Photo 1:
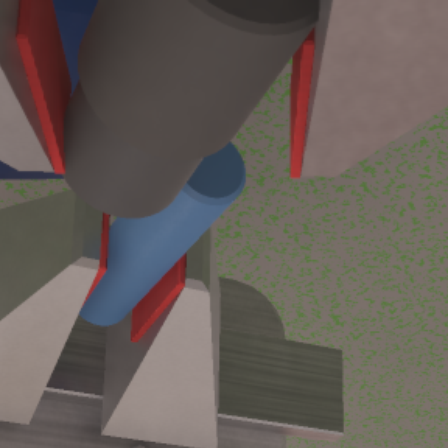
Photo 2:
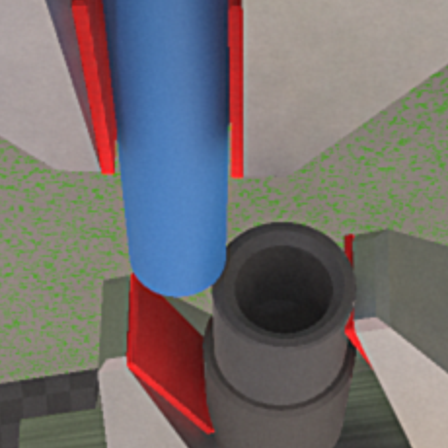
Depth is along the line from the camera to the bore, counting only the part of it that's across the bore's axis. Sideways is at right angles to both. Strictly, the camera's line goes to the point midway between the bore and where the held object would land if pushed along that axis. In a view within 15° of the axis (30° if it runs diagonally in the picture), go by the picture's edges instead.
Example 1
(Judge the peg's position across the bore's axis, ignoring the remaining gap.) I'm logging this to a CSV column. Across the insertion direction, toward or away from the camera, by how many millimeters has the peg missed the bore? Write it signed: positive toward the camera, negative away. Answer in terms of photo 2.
-3
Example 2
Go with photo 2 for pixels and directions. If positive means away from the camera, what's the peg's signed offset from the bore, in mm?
+3 mm
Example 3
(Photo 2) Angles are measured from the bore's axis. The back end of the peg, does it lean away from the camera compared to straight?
Yes
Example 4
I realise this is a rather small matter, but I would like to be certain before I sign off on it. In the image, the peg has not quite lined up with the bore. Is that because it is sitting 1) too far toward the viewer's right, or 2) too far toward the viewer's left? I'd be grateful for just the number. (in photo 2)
2
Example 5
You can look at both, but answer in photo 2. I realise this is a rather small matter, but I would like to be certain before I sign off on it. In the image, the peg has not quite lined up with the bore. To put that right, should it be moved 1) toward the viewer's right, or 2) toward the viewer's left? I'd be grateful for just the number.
1
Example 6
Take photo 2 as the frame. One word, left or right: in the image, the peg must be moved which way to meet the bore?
right
